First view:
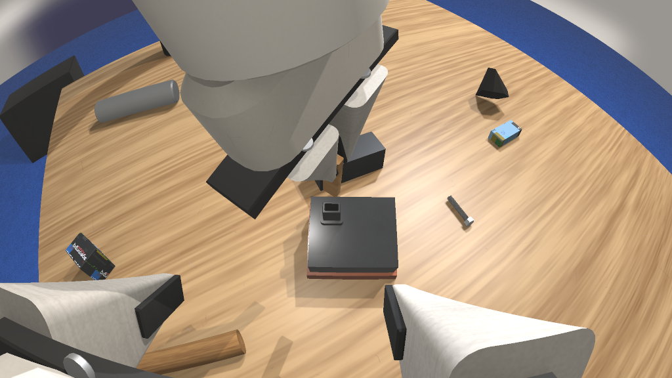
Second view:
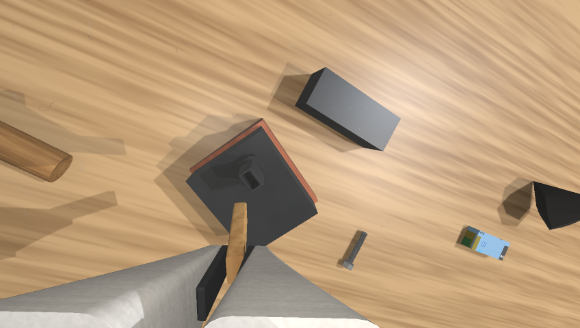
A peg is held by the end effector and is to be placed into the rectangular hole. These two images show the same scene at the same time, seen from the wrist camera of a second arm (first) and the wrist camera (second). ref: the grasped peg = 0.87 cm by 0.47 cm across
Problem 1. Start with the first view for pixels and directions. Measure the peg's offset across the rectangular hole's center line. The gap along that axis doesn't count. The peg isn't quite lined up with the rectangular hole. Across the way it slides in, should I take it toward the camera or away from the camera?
away
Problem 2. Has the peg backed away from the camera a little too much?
No
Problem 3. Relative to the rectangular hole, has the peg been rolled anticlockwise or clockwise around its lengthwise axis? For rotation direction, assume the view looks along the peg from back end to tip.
clockwise
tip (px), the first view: [331, 190]
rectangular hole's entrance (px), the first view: [331, 207]
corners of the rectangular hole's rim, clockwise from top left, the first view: [324, 203], [338, 203], [338, 211], [324, 210]
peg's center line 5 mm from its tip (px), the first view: [331, 186]
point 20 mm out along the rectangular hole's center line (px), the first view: [330, 194]
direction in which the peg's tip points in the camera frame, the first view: [-0.04, 0.46, 0.89]
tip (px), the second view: [240, 213]
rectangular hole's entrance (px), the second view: [250, 180]
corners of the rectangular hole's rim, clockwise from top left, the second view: [240, 176], [249, 170], [260, 184], [251, 190]
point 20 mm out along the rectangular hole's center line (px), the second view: [247, 196]
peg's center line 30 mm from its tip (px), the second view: [236, 262]
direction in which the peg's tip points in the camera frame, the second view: [-0.13, -0.29, 0.95]
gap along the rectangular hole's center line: 31.1 mm
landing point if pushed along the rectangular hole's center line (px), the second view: [247, 184]
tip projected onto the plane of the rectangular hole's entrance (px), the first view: [332, 211]
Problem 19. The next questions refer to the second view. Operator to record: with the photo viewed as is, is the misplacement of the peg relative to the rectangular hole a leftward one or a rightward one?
Leftward
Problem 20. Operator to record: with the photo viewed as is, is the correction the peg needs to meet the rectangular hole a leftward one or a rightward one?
Rightward
